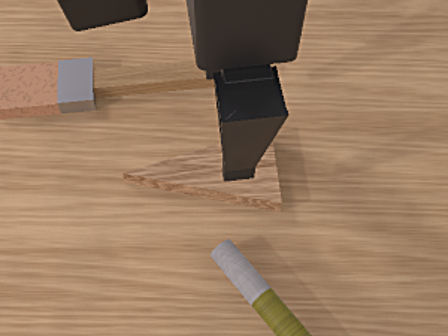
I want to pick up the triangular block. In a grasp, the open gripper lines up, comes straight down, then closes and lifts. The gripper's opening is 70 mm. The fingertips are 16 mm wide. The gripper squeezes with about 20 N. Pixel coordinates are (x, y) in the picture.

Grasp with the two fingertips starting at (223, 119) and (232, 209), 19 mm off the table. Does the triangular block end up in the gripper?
No.
